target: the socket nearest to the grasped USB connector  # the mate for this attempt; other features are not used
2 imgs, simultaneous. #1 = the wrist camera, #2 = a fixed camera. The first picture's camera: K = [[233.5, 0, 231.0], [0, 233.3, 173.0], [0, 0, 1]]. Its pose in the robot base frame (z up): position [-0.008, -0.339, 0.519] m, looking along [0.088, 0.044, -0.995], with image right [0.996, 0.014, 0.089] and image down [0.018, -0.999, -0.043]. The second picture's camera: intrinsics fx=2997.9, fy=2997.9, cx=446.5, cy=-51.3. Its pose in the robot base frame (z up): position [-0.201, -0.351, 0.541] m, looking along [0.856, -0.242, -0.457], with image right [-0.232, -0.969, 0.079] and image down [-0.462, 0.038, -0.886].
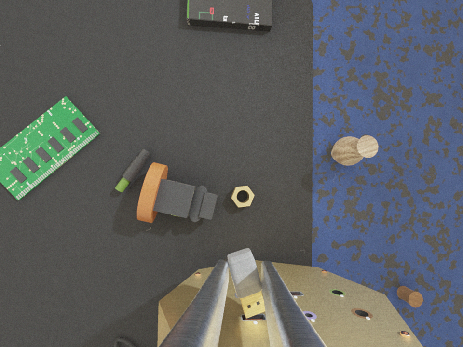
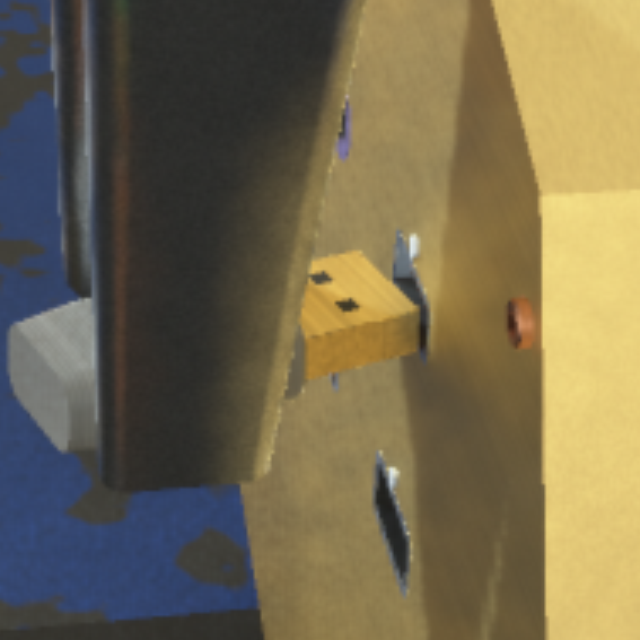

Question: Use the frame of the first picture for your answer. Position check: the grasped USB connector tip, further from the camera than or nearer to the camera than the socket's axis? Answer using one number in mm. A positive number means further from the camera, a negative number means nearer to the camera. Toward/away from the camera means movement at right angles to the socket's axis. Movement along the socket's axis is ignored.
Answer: 1.4
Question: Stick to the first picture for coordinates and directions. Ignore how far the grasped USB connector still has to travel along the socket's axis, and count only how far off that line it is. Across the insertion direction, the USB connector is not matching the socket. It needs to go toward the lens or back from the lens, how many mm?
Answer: Toward the lens, 1.4 mm.
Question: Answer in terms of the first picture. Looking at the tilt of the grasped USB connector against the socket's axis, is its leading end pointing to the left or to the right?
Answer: right
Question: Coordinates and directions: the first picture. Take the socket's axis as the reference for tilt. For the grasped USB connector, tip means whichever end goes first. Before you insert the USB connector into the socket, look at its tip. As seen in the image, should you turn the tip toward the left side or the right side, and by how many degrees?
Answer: The left side, 16 degrees
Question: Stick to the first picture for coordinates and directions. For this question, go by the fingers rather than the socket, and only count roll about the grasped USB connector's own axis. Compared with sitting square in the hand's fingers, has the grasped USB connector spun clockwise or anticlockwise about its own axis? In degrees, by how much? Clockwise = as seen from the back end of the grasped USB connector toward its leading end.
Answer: 13° anticlockwise
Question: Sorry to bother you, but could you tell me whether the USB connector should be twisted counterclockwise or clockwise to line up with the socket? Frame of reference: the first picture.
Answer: Clockwise
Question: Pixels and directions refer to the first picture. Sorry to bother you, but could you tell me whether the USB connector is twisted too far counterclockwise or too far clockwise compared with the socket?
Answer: Counterclockwise
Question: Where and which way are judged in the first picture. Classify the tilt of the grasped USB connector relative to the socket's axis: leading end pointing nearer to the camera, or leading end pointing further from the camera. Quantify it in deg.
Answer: 3° further
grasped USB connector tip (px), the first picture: (255, 312)
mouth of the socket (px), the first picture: (253, 317)
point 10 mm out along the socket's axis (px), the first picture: (253, 298)
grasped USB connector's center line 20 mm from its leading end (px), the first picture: (245, 277)
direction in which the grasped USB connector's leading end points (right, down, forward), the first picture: [0.27, 0.96, -0.01]
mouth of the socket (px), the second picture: (411, 295)
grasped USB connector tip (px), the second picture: (388, 299)
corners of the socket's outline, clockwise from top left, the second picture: (398, 235), (429, 312), (425, 358), (394, 280)
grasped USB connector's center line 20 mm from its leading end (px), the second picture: (189, 349)
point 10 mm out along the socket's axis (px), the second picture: (303, 303)
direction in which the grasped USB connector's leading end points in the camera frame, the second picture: [0.86, -0.16, 0.48]
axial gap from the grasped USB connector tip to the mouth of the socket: 1.8 mm
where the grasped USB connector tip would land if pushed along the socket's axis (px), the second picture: (407, 298)
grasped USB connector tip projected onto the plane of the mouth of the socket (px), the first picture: (255, 316)
